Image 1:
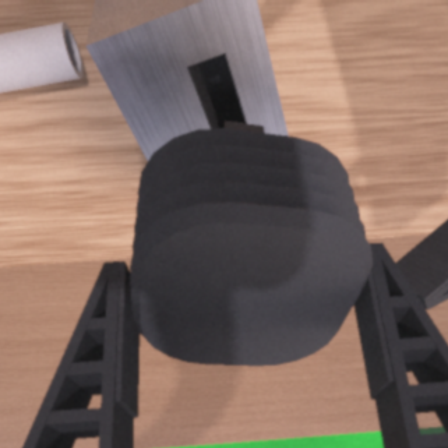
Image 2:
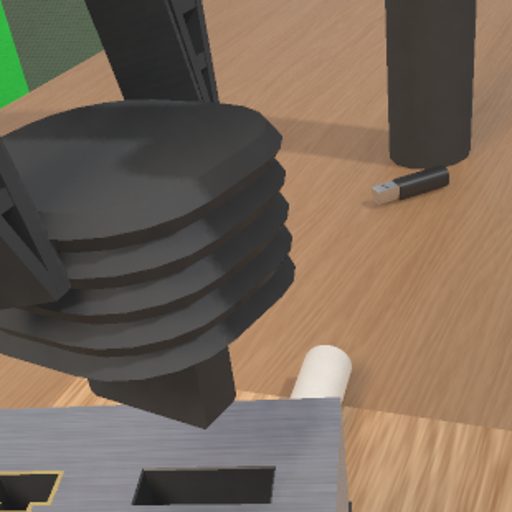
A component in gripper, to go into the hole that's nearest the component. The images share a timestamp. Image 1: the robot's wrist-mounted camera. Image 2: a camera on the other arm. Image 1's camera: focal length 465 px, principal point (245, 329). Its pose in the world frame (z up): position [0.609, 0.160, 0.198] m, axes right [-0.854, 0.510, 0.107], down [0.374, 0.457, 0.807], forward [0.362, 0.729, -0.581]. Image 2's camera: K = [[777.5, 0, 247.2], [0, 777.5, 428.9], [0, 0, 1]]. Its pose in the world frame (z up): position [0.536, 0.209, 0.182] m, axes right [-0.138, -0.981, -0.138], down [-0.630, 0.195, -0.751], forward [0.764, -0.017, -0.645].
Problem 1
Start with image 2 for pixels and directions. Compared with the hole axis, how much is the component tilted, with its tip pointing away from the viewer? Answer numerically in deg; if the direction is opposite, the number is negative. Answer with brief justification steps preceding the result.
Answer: If it were straight, the component would be seen about 53° from end-on
It's seen about 55° from end-on
Its tail end leans 55 - 53 = 2° away from the viewer, so its tip points toward the viewer
Answer: -2
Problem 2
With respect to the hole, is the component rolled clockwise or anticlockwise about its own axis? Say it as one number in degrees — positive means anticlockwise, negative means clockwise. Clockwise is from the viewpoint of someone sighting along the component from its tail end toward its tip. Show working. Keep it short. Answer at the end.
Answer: Across its tip, its midline runs from (148, 411) to (177, 385)
Matched to the hole, that would run from (158, 413) to (167, 384)
So it's rolled about 26° clockwise
Answer: -26
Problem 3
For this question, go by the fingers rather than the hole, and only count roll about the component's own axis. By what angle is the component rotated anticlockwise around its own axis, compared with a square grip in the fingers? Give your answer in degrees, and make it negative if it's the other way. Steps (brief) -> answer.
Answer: Across its tip, its midline runs from (148, 411) to (177, 385)
Square in the fingers, that would run from (152, 412) to (173, 384)
So it's rolled about 11° clockwise
Answer: -11
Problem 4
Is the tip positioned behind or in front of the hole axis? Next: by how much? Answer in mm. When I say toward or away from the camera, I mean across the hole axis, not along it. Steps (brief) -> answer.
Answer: Image 2: tip at (163, 398), hole at (204, 485)
Image 1: tip at (235, 169), hole at (223, 110)
Let g be the gap along the axis, d the offset away from image 2's camera, and s the offset to the right in image 2
s ≈ -3.0 mm
In image 2 it looks 14.9 mm out along the axis: 0.73 g + 0.69 d + 0.01 s = 14.9
In image 1 it looks 0.9 mm across the axis (right is positive): -0.87 d - 0.5 s = 0.9
Solving: g = 19.8 mm, d = 0.7 mm
Answer: Behind, 0.7 mm
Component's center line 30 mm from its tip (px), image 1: (244, 267)
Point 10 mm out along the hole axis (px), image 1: (226, 132)
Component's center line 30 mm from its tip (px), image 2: (119, 220)
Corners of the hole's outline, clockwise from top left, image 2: (143, 469), (273, 466), (269, 502), (133, 503)
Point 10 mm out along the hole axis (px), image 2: (193, 442)
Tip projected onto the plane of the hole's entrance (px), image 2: (186, 486)
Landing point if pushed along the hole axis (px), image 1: (228, 120)
